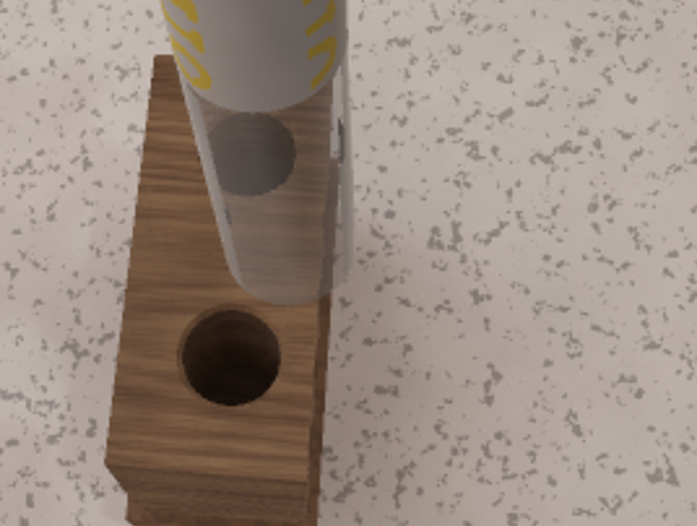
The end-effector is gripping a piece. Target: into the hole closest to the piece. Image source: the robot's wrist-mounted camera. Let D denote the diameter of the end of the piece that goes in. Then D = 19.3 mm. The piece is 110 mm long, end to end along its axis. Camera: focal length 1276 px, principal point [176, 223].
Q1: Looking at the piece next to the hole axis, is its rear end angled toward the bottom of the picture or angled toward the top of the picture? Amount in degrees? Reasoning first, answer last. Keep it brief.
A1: Tip at [290, 247]
50 mm back along its center line: [262, 59]
If it were straight, that would be at [286, 92]
The difference has a component of 35.3 px toward the top of the picture
At about 7.91 px/mm, that's 35.3 / 7.91 = 4.5 mm
Its rear end leans asin(4.5 / 50) = 5° that way, so its tip points toward the bottom of the picture
Answer: 5° up
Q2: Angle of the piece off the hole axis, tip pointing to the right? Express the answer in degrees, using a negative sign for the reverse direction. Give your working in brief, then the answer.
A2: Tip at [290, 247]
50 mm back along its center line: [262, 59]
If it were straight, that would be at [286, 92]
The difference has a component of 22.8 px to the left
At about 8.92 px/mm, that's 22.8 / 8.92 = 2.6 mm
Its rear end leans asin(2.6 / 50) = 3° that way, so its tip points to the right
Answer: 3
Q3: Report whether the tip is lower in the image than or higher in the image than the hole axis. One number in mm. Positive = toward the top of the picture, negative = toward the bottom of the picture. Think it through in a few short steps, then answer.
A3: Tip at [290, 247], hole at [231, 356]
Gap along the axis ≈ 89.3 mm
Pushed straight in, it lands at [294, 393]
Its miss has a component of 38.7 px toward the bottom of the picture
Scale that way ≈ 4.55 px/mm
Offset = 38.7 / 4.55 = 8.5 mm
Answer: -8.5
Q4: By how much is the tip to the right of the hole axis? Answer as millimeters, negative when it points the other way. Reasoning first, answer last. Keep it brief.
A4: Tip at [290, 247], hole at [231, 356]
Gap along the axis ≈ 89.3 mm
Pushed straight in, it lands at [294, 393]
Its miss has a component of 62.1 px to the right
Scale that way ≈ 4.67 px/mm
Offset = 62.1 / 4.67 = 13.3 mm
Answer: 13.3
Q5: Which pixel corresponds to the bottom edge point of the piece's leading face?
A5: [292, 301]
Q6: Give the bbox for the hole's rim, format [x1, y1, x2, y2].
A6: [181, 308, 280, 404]
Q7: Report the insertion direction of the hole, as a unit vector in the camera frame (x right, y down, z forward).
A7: [0.09, 0.36, 0.93]
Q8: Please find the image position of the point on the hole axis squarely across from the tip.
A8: [200, 197]
